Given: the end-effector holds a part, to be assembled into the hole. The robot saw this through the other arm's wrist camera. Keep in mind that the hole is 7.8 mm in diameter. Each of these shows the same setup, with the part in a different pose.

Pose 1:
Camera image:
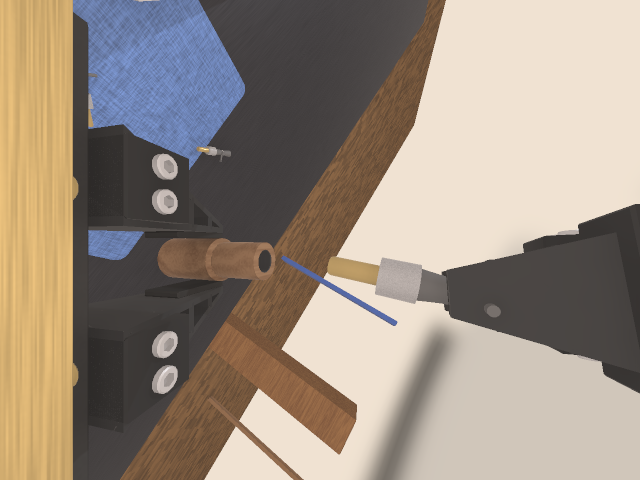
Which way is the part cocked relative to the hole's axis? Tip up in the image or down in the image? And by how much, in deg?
up, 10°

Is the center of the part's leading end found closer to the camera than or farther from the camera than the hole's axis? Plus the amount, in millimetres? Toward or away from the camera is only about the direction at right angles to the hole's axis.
farther, 8.3 mm
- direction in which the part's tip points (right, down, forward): [-0.94, -0.17, 0.31]

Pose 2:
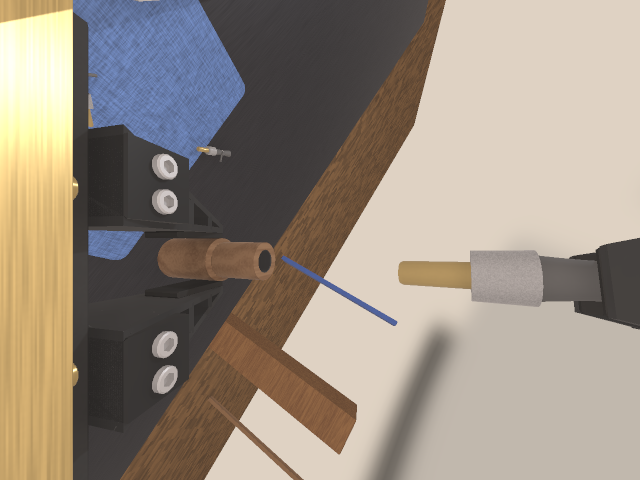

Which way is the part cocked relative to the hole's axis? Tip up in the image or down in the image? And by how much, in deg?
0°
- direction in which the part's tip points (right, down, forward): [-0.86, 0.03, 0.52]

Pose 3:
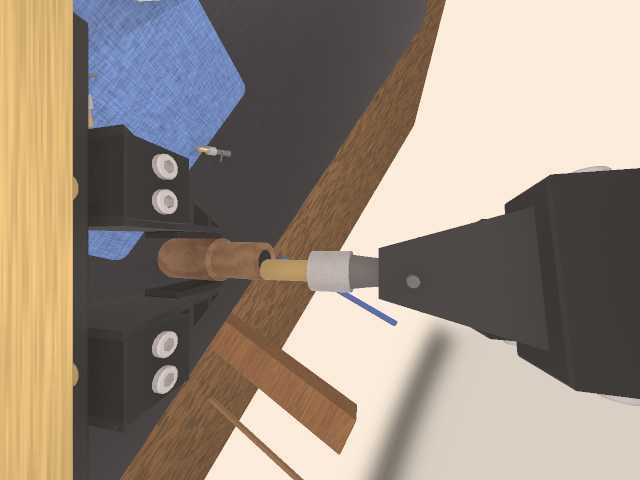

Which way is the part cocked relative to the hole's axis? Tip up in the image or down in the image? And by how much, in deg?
down, 1°

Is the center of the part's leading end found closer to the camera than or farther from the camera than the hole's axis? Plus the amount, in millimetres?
closer, 3.7 mm
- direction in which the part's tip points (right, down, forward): [-0.96, 0.01, 0.27]

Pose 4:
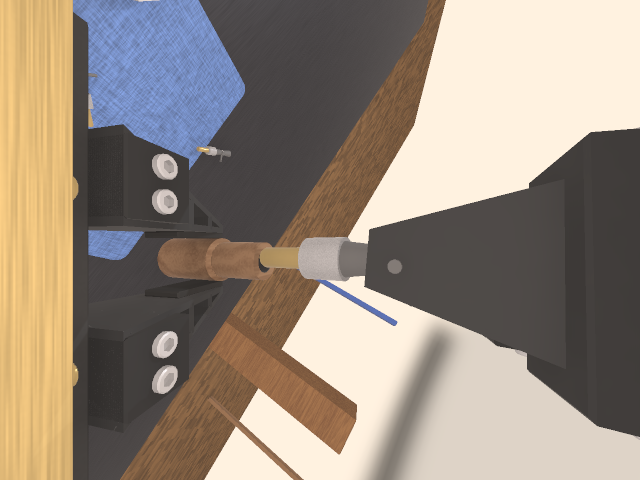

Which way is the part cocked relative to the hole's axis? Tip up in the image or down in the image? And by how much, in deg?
0°

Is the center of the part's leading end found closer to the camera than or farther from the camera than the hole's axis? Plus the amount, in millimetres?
closer, 3.1 mm
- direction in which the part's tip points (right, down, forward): [-0.88, 0.02, 0.47]

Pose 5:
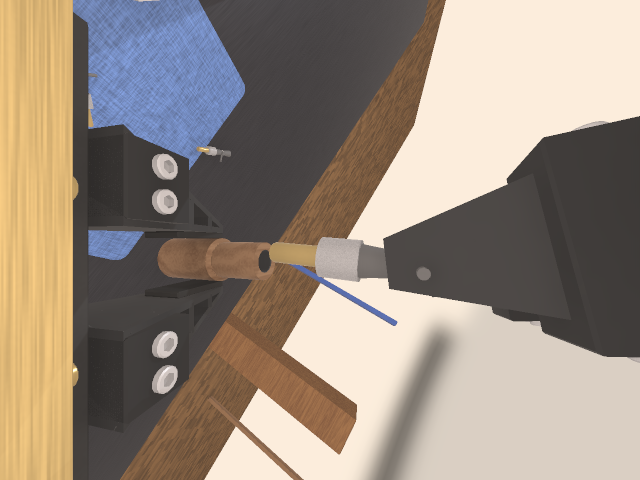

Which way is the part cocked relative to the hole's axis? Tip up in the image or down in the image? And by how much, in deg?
up, 4°

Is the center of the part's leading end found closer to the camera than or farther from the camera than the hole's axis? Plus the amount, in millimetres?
closer, 3.0 mm
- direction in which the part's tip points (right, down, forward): [-0.95, -0.08, 0.31]

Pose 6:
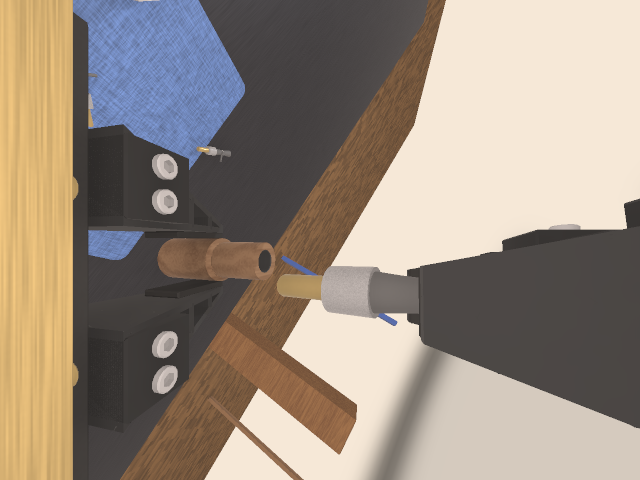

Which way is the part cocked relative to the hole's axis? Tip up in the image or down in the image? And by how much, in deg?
down, 1°

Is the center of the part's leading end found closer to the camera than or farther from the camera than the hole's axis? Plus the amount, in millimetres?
closer, 6.3 mm
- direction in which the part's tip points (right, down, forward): [-0.86, 0.03, 0.50]
